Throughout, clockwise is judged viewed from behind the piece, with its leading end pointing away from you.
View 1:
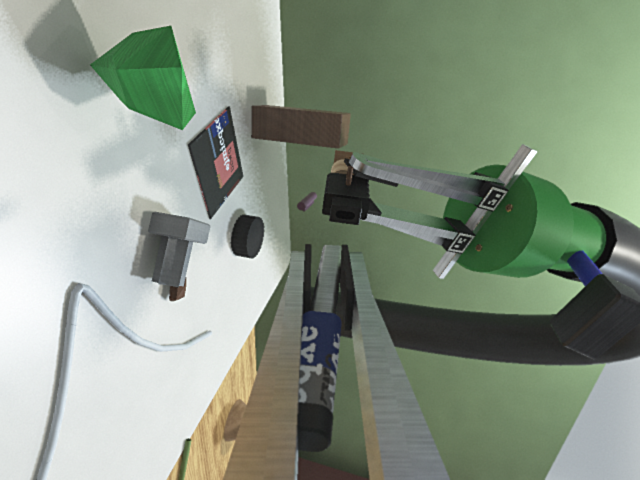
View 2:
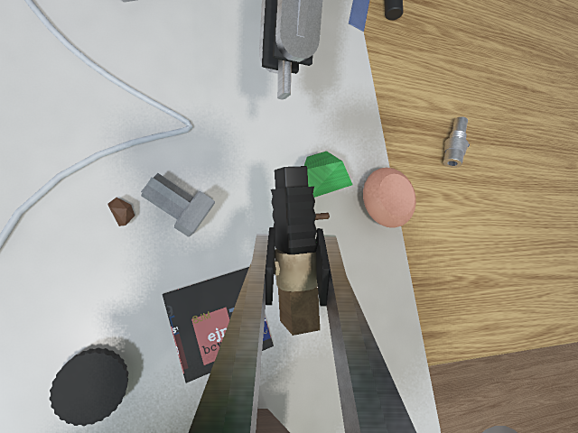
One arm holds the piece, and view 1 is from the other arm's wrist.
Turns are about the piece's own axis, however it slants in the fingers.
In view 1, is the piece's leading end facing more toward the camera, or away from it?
Toward

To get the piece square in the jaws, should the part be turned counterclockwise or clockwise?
Counterclockwise
